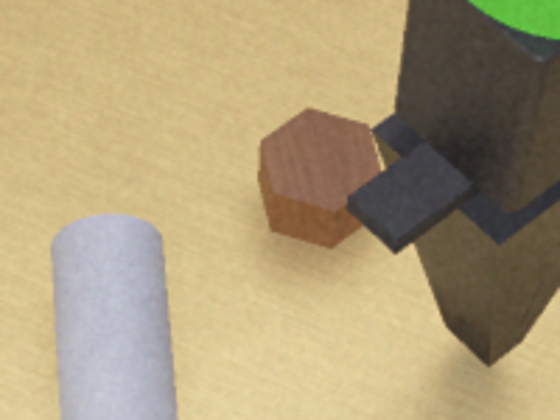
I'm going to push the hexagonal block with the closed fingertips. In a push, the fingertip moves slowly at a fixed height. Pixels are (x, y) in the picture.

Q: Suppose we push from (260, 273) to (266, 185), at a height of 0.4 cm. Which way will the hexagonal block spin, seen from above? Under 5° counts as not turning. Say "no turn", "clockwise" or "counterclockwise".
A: clockwise
